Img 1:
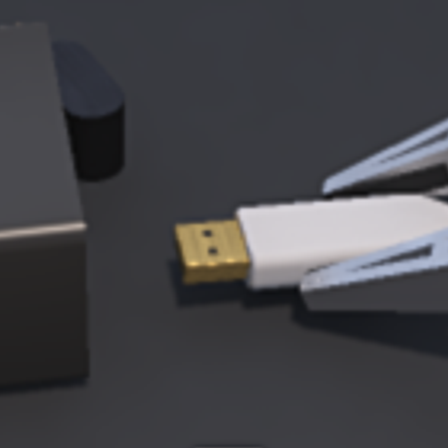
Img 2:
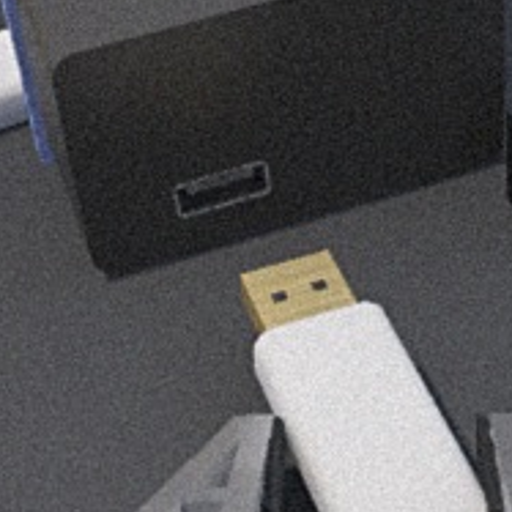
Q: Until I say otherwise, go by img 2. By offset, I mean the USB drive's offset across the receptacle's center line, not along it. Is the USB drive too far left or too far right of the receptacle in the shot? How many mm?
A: Right, 2.4 mm
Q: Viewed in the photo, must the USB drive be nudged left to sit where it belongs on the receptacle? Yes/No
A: Yes
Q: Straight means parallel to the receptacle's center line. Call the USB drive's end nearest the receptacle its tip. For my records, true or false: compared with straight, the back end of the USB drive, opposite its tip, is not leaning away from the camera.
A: False
